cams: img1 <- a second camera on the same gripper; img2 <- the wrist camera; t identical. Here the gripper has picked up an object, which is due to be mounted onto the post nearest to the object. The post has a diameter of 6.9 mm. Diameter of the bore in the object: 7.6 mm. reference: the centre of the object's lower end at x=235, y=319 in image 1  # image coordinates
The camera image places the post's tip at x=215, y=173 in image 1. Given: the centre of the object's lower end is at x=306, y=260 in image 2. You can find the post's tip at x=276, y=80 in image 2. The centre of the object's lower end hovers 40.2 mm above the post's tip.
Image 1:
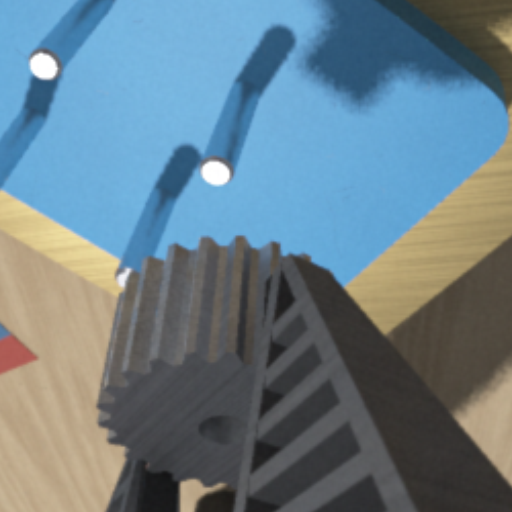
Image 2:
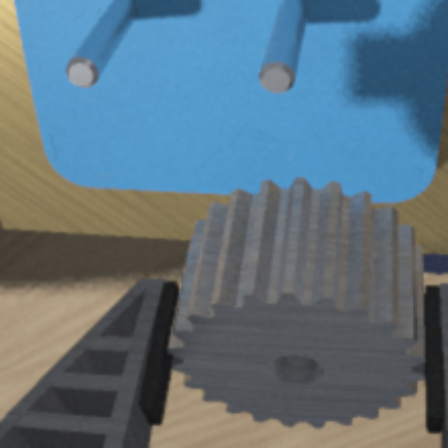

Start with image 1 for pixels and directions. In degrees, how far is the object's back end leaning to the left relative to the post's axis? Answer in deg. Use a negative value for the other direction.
-8

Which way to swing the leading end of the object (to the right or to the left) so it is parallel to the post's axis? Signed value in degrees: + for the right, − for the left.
8

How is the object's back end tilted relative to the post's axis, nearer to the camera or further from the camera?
further

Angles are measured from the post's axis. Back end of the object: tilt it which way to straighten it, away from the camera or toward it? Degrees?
Toward the camera, 2°

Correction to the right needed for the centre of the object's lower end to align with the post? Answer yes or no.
no

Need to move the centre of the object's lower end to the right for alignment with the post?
no

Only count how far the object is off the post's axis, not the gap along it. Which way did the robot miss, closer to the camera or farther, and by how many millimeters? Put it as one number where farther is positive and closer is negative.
-6 mm

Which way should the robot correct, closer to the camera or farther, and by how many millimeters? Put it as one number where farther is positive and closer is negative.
+6 mm
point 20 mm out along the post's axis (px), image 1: x=191, y=240
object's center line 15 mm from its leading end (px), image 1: x=228, y=403
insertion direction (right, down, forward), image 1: [0.14, -0.69, 0.71]
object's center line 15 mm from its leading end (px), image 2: x=298, y=343
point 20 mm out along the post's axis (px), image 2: x=262, y=139
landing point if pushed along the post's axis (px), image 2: x=323, y=118
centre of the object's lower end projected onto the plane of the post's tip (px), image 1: x=275, y=165

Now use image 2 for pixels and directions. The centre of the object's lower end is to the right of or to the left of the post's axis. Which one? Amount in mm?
right, 10 mm

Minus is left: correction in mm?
-10 mm

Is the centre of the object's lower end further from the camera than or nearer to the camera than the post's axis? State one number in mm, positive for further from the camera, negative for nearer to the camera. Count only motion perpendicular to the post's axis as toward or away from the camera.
7

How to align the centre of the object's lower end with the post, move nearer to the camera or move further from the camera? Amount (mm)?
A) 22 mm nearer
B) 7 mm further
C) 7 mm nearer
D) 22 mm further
C
